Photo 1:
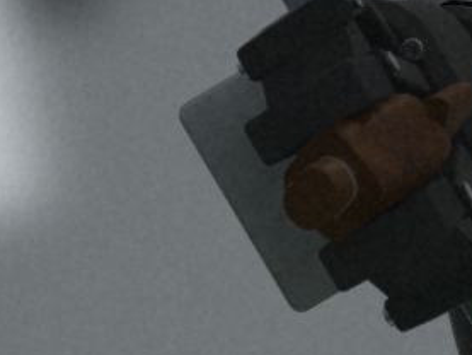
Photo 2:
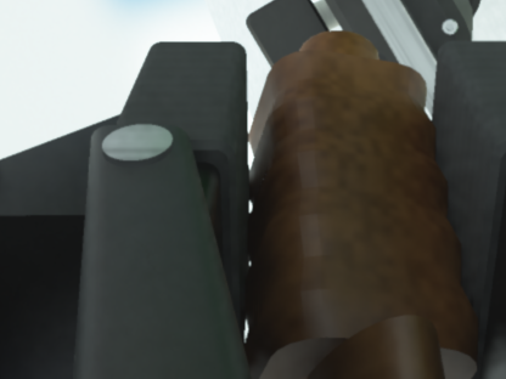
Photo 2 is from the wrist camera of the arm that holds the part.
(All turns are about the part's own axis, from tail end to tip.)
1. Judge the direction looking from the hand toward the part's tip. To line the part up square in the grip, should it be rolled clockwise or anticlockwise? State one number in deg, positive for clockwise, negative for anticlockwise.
-13
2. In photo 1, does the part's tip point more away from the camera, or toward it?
toward
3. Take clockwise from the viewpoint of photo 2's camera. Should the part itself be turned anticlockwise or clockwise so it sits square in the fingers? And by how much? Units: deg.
anticlockwise, 13°
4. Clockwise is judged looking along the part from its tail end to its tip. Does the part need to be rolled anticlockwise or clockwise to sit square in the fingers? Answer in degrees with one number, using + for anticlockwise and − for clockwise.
+13
